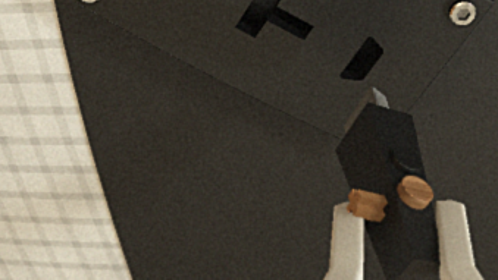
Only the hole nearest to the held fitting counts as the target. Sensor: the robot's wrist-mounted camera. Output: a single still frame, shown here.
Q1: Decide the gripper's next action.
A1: Swing the held fitting's back end 5° left and 5° closer to the camera, pivoting on its tip. Roll it 5° clockwise, as seen from its back end. Shift the held fitting 1 mm right and 2 mm closer to the camera. Then push it straight in.

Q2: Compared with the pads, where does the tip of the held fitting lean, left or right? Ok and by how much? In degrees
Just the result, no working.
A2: left, 11°

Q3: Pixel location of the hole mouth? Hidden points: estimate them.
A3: x=363, y=61

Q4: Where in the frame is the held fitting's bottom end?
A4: x=366, y=108

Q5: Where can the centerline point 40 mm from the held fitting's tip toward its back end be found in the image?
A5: x=411, y=255

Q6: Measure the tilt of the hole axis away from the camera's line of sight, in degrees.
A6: 32°

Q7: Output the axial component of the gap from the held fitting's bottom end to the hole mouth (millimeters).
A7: 15 mm
